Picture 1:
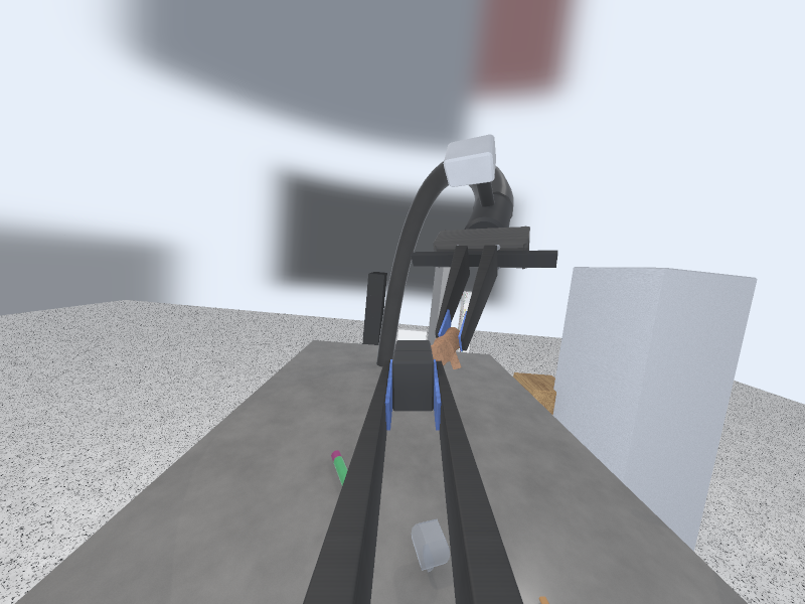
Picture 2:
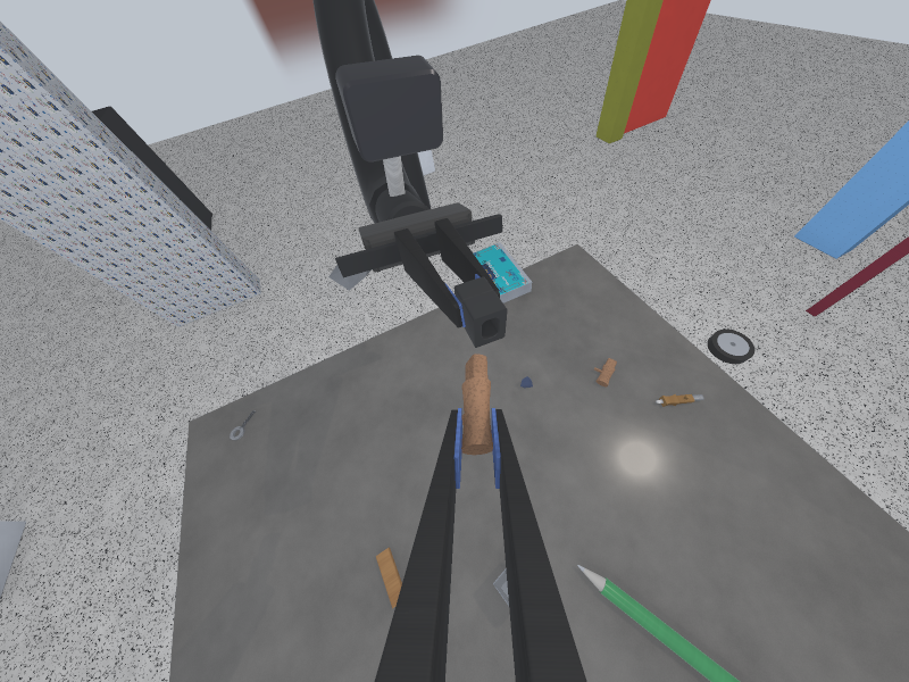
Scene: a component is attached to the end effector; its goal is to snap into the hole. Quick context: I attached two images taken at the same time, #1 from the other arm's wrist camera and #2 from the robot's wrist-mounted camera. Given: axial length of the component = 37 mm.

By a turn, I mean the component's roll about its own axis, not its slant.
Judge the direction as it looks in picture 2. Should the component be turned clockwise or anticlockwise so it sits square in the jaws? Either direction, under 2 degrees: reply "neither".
anticlockwise

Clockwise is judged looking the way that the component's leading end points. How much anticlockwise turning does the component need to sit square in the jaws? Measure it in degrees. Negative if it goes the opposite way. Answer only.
23

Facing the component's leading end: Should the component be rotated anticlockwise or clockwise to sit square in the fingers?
clockwise

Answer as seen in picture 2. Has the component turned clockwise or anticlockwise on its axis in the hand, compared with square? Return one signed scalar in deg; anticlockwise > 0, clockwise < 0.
-23
